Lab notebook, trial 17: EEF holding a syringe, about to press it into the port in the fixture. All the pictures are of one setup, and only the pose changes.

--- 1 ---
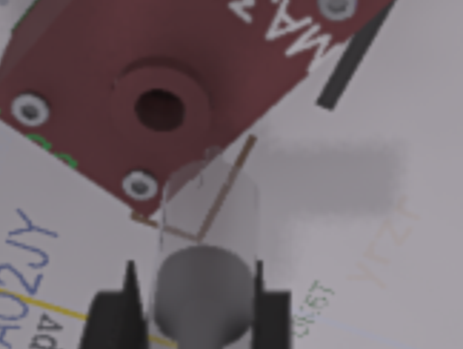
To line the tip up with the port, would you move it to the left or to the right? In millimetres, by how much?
Left, 8.9 mm

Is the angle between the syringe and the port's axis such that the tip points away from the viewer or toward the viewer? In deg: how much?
Away, 2°

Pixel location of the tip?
[215, 155]

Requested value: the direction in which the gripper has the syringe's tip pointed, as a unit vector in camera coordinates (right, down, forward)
[-0.02, -0.68, 0.73]

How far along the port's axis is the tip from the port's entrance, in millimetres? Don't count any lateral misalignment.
0.2 mm

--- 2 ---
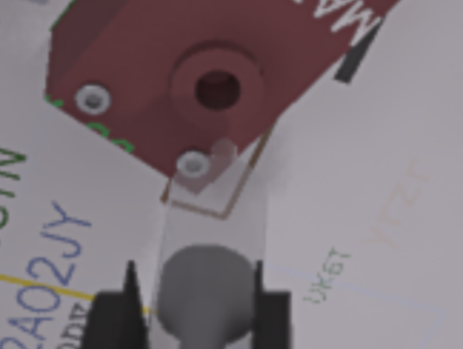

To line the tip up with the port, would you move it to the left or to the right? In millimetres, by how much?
Left, 0.1 mm

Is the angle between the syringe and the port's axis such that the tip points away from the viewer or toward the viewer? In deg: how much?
0°

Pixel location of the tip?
[224, 147]

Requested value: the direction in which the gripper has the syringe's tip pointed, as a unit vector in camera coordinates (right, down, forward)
[0.01, -0.71, 0.71]

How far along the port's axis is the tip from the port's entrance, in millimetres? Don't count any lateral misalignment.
11.8 mm

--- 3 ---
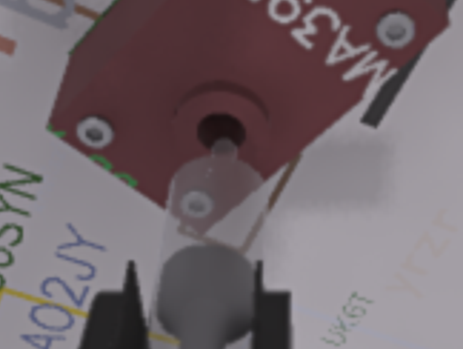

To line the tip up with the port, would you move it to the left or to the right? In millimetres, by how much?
Left, 0.7 mm

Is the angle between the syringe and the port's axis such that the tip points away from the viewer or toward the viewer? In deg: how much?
0°

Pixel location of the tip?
[224, 147]

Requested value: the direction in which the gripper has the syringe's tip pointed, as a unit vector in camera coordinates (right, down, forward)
[0.01, -0.71, 0.71]

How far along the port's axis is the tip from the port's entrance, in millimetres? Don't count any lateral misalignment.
2.2 mm

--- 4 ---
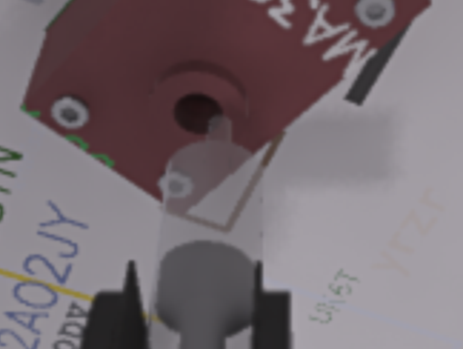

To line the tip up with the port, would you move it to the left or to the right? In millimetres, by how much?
Left, 3.4 mm

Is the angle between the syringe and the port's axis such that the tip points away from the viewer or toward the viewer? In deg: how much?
Toward, 4°

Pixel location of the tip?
[220, 123]

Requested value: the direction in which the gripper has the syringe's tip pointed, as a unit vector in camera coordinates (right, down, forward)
[0.00, -0.78, 0.62]

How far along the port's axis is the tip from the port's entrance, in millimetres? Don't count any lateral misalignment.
1.8 mm

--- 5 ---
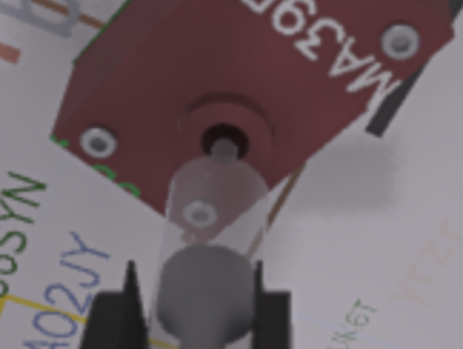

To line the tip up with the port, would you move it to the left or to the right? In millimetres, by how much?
0.0 mm

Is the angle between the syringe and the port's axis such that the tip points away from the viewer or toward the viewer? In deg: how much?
0°

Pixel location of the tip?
[224, 147]

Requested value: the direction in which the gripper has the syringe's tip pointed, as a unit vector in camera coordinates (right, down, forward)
[0.01, -0.71, 0.71]

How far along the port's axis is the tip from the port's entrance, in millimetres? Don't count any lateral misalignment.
0.9 mm

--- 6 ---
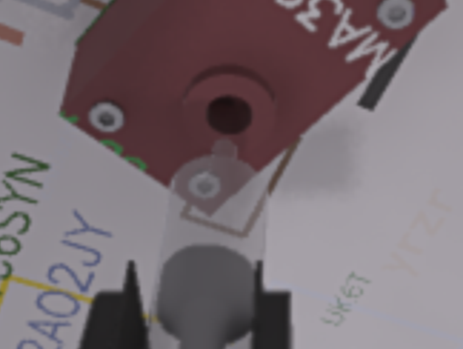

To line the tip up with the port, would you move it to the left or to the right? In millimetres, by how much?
Right, 0.5 mm

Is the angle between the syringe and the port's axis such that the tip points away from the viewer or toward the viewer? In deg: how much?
0°

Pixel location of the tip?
[224, 147]

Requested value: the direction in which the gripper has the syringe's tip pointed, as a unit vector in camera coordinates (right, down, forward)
[0.01, -0.71, 0.71]

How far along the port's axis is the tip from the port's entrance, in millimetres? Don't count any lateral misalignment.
9.1 mm

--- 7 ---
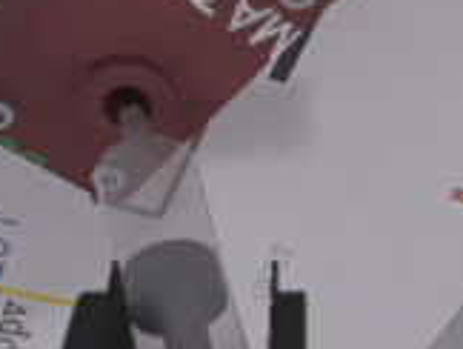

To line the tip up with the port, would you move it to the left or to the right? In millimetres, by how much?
Left, 0.6 mm

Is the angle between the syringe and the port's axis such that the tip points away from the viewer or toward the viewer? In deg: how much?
Toward, 5°

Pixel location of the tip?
[131, 113]

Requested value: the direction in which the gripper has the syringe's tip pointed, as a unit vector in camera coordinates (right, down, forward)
[-0.27, -0.80, 0.54]

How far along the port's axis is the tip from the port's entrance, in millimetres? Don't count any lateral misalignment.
3.3 mm

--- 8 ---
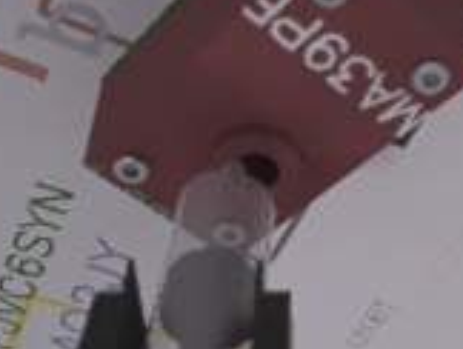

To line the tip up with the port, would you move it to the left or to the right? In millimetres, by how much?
Right, 3.2 mm

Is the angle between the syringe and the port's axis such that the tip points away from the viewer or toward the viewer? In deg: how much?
Away, 10°

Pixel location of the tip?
[234, 169]

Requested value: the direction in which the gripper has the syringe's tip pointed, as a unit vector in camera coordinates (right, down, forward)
[0.04, -0.63, 0.78]

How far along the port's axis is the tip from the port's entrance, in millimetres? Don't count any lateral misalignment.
0.4 mm
